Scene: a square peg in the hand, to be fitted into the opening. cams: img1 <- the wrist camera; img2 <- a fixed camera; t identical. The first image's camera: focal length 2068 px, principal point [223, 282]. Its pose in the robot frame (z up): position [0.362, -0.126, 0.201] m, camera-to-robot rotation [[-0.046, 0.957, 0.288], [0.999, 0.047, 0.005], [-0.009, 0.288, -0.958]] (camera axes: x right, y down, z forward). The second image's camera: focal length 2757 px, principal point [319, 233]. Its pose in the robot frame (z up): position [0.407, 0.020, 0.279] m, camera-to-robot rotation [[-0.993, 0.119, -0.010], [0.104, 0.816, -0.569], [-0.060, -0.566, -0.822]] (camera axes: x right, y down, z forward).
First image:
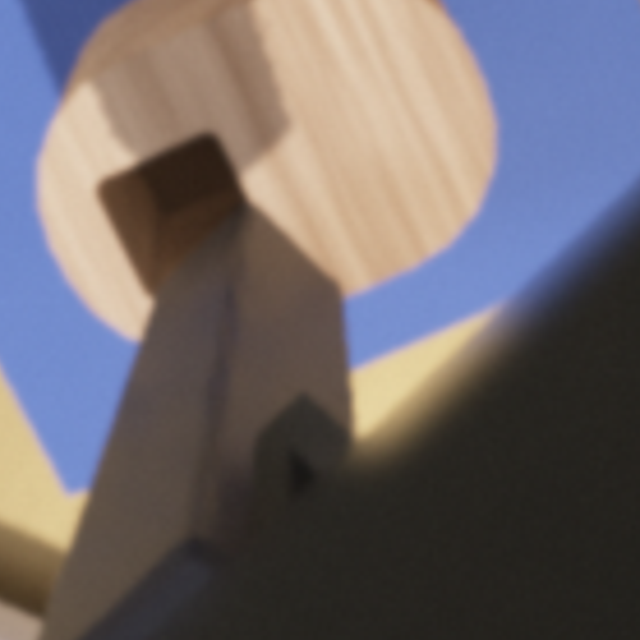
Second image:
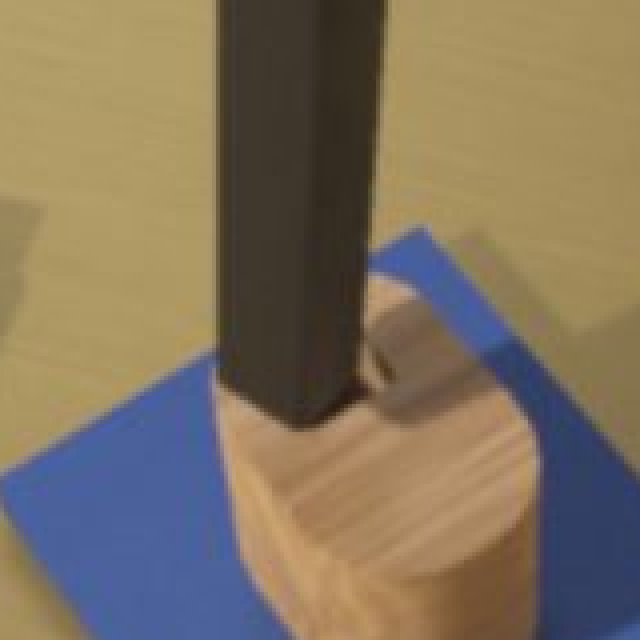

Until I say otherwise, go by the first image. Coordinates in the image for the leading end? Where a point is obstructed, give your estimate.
[249, 292]

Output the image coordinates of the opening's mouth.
[181, 216]

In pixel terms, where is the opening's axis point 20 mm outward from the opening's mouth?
[173, 289]

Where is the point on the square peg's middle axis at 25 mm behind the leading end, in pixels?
[240, 369]

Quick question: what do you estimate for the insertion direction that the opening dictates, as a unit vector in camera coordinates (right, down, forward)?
[0.01, -0.29, 0.96]

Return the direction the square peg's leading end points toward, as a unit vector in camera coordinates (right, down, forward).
[0.04, -0.20, 0.98]

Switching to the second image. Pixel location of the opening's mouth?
[322, 368]

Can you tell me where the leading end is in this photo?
[288, 375]

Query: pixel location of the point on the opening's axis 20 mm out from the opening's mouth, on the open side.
[310, 259]

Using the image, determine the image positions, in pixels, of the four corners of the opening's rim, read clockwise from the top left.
[246, 358], [337, 304], [399, 378], [307, 435]

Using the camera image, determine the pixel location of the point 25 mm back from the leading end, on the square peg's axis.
[294, 221]

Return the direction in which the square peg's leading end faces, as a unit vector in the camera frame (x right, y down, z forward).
[-0.03, 0.60, 0.80]

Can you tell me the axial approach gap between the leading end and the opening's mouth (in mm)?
8.6

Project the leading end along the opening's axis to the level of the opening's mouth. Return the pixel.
[294, 420]

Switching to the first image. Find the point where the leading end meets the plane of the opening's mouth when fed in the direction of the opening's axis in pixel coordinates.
[249, 261]

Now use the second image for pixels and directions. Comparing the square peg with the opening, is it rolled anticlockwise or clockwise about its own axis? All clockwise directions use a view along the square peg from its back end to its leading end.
anticlockwise

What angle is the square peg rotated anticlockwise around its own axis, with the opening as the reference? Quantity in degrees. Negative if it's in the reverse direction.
20

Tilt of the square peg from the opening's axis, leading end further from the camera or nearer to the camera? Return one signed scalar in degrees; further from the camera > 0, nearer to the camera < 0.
-2

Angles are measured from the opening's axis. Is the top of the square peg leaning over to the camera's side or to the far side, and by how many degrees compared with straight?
To the far side, 2 degrees.

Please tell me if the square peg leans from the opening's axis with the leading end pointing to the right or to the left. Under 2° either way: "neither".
left

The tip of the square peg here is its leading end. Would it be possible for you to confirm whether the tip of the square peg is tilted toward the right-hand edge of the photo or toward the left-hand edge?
It is tilted toward the left-hand edge.

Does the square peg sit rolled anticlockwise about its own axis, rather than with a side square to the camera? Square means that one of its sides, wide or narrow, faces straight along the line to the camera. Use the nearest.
no

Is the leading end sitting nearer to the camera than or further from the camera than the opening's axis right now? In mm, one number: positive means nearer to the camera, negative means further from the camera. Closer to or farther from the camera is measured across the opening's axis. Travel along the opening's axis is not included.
5.7

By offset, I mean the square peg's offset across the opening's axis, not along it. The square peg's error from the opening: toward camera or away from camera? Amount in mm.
Toward camera, 5.7 mm.
